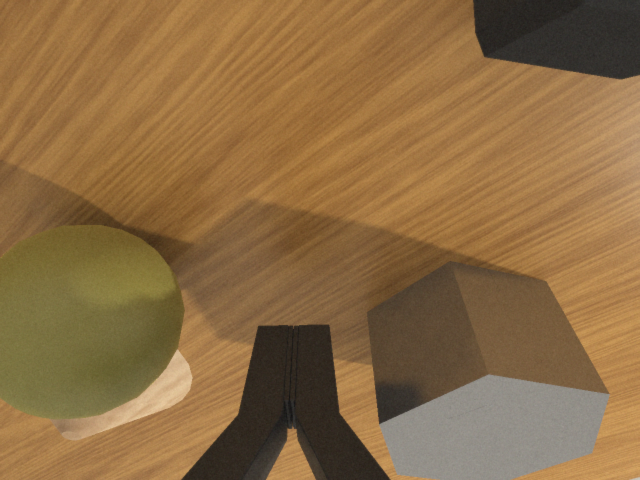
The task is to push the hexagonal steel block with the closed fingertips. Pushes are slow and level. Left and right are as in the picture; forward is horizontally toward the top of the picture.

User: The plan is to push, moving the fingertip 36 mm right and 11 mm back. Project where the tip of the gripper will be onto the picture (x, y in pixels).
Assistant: (408, 362)

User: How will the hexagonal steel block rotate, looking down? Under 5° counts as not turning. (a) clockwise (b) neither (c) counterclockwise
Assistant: b
